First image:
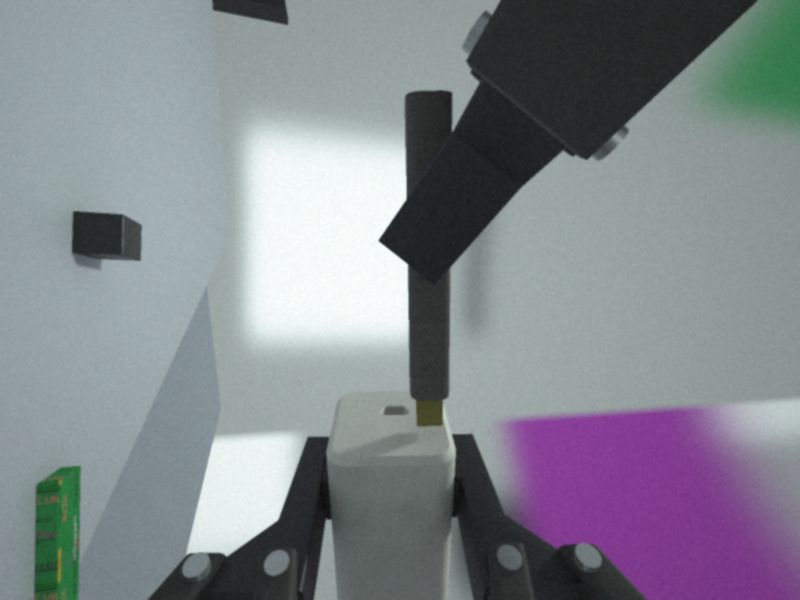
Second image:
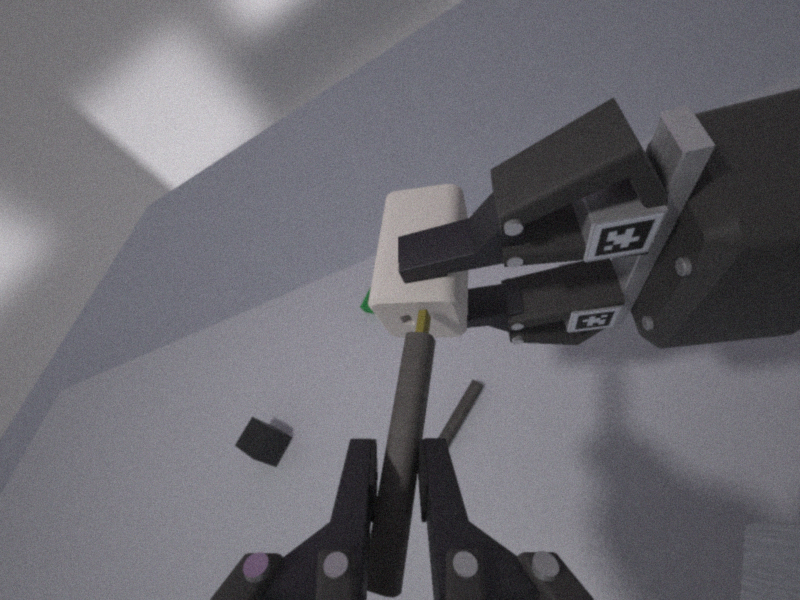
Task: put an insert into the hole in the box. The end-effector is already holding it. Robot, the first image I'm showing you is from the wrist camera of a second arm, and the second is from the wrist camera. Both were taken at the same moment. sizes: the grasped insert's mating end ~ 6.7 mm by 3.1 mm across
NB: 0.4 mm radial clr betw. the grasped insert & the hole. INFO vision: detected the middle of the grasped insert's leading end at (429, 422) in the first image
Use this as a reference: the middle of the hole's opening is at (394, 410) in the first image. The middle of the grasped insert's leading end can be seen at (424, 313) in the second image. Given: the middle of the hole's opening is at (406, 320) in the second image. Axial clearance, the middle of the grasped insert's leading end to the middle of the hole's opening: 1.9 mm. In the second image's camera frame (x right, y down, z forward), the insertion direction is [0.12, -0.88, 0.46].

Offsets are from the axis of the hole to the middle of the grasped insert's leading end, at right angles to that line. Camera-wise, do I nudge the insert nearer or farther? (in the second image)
farther
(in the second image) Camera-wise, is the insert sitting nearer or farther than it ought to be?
nearer
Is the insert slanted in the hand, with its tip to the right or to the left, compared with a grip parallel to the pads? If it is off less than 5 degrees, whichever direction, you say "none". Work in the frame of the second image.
right
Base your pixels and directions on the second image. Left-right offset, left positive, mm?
-5.8 mm
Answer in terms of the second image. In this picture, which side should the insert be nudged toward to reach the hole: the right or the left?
It should be nudged toward the left.
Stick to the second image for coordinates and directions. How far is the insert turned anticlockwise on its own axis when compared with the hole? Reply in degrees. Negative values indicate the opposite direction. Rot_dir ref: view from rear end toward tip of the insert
0
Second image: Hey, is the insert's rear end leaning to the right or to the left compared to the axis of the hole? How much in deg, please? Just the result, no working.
3 degrees left
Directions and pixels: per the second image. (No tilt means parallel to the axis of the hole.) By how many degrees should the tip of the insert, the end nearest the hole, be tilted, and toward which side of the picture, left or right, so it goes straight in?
3° to the left
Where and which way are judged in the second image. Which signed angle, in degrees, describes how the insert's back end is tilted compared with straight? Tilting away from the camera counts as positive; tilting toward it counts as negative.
+2°
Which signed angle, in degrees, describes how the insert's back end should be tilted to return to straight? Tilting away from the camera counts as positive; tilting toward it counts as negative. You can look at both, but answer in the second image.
-2°
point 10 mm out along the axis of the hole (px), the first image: (394, 378)
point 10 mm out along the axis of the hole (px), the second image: (403, 346)
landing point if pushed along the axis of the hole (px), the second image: (425, 308)
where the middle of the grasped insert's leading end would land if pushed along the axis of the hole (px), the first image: (428, 429)
